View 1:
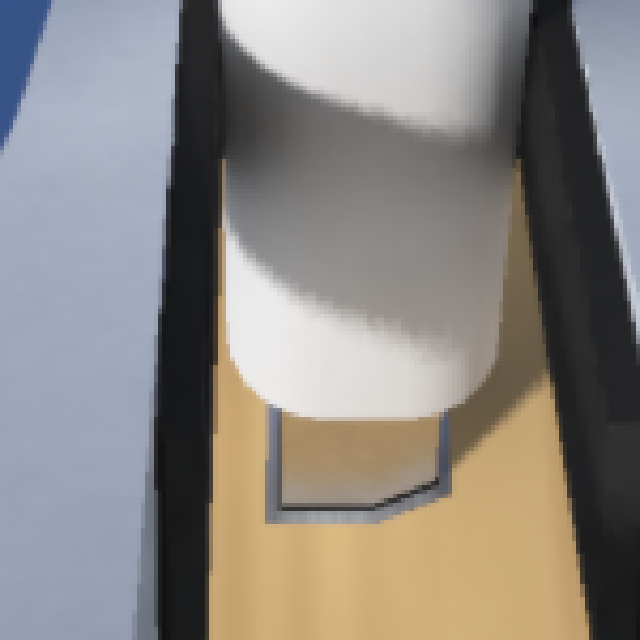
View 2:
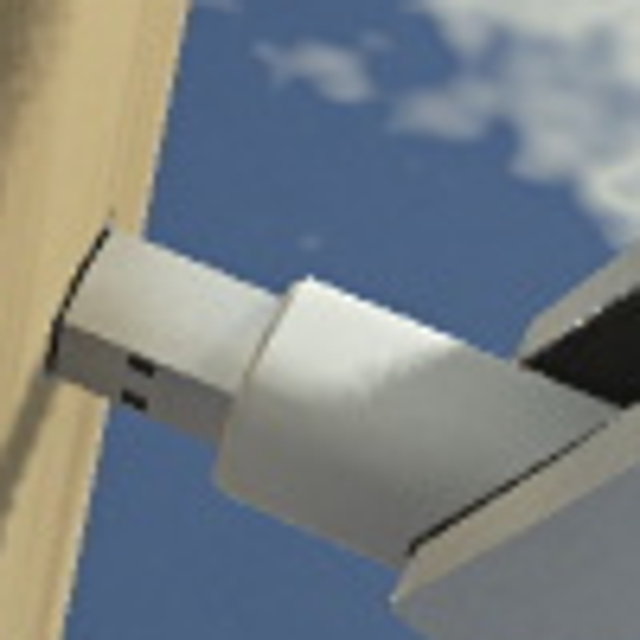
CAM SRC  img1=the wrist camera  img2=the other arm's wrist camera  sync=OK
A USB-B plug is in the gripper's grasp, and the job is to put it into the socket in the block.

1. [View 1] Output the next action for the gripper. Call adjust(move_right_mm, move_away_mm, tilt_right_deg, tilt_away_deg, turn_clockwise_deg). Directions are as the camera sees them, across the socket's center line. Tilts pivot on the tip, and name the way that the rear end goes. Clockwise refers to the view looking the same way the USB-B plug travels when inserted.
adjust(0.0, 0.0, 0, 0, 0)
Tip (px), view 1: [357, 428]
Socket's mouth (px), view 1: [357, 430]
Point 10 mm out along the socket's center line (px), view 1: [361, 317]
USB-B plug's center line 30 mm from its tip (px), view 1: [370, 48]
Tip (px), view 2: [77, 306]
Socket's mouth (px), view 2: [75, 305]
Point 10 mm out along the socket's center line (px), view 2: [223, 368]
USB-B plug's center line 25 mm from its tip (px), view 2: [454, 467]
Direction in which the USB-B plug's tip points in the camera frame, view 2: [-0.88, -0.39, 0.28]
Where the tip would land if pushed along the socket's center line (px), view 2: [75, 305]
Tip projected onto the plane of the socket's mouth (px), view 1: [356, 430]

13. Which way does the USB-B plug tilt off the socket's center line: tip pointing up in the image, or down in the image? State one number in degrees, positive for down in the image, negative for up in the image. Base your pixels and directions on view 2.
0
